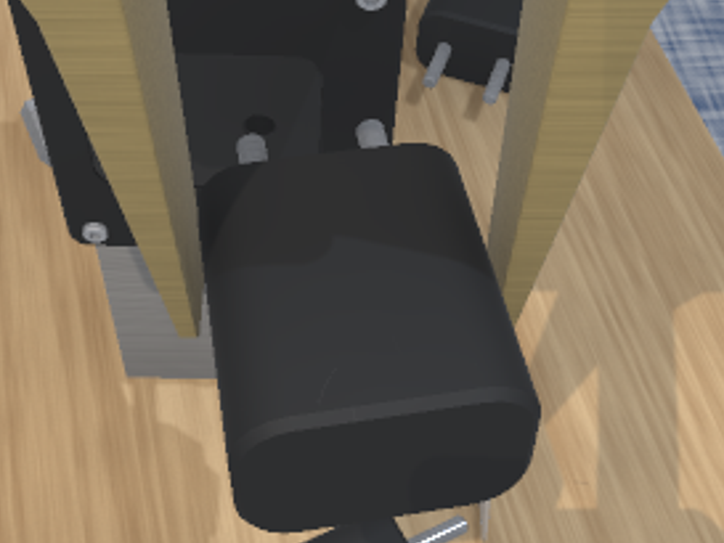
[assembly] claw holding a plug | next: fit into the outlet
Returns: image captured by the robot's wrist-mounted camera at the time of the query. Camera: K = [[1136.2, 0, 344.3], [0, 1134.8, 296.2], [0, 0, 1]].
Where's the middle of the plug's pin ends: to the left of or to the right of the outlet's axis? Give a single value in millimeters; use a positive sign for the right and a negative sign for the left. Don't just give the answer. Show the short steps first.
Tip at (310, 135), outlet at (202, 125)
Gap along the axis ≈ 8.5 mm
Pushed straight in, it lands at (311, 96)
Its miss has a component of 106.3 px to the right
Scale that way ≈ 6.08 px/mm
Offset = 106.3 / 6.08 = 17.5 mm
Final answer: 17.5
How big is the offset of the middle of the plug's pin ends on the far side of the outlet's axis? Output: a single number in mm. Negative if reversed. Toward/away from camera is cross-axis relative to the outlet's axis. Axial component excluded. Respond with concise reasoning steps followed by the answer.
Tip at (310, 135), outlet at (202, 125)
Gap along the axis ≈ 8.5 mm
Pushed straight in, it lands at (311, 96)
Its miss has a component of 37.0 px nearer to the camera
Scale that way ≈ 4.28 px/mm
Offset = 37.0 / 4.28 = 8.6 mm
Final answer: -8.6
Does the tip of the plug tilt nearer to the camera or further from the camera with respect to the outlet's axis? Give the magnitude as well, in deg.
Further, 6°
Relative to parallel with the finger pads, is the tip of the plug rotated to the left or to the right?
Left
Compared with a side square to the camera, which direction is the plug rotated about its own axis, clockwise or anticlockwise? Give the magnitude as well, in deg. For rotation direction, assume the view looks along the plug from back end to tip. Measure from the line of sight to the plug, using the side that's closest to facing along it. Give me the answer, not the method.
Clockwise, 8°
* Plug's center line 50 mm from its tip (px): (368, 388)
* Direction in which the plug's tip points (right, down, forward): [-0.17, -0.75, 0.64]
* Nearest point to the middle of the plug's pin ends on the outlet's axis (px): (199, 163)
